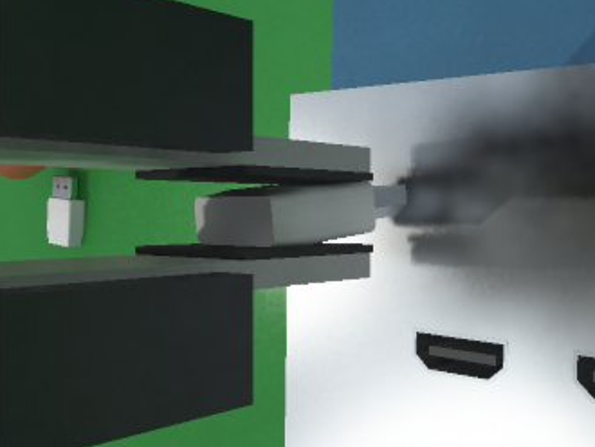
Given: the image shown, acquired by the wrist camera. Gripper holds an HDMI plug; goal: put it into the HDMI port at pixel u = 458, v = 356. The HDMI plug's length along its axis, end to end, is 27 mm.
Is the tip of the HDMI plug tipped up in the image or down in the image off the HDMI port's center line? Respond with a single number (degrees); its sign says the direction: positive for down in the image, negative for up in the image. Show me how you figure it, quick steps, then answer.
Tip at (371, 200)
20 mm back along its center line: (275, 214)
If it were straight, that would be at (275, 198)
The difference has a component of 15.9 px down in the image
At about 7.45 px/mm, that's 15.9 / 7.45 = 2.1 mm
Its rear end leans asin(2.1 / 20) = 6° that way, so its tip points up in the image
So: -6
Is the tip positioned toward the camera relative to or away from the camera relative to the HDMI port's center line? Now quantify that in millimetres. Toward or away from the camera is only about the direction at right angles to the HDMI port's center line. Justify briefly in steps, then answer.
Tip at (371, 200), HDMI port at (458, 356)
Gap along the axis ≈ 0.4 mm
Pushed straight in, it lands at (373, 200)
Its miss has a component of 68.4 px away from the camera
Scale that way ≈ 5.46 px/mm
Offset = 68.4 / 5.46 = 12.5 mm
So: Away, 12.5 mm
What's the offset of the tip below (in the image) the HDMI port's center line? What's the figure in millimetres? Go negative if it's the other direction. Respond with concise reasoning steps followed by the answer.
Tip at (371, 200), HDMI port at (458, 356)
Gap along the axis ≈ 0.4 mm
Pushed straight in, it lands at (373, 200)
Its miss has a component of 163.0 px up in the image
Scale that way ≈ 6.83 px/mm
Offset = 163.0 / 6.83 = 23.9 mm
So: -23.9
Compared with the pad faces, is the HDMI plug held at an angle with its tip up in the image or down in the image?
Up
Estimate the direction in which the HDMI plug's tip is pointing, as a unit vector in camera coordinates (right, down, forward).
[0.64, -0.11, 0.76]
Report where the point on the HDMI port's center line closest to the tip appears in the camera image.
(456, 356)
